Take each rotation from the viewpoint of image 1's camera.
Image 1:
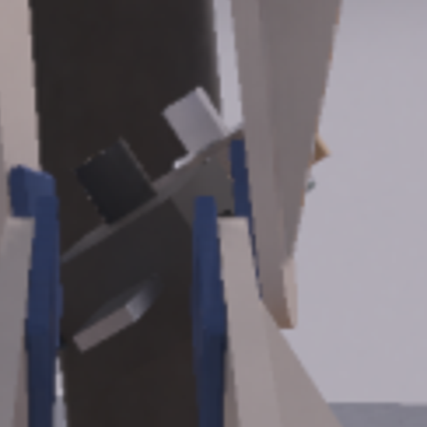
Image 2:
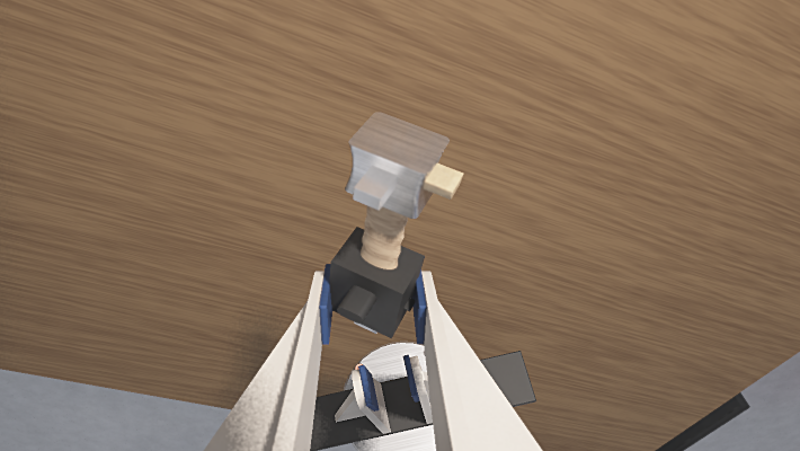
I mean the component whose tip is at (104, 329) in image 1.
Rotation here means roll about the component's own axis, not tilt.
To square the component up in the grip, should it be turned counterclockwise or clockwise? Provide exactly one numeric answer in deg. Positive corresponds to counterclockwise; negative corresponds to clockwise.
-26
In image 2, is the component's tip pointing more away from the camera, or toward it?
away
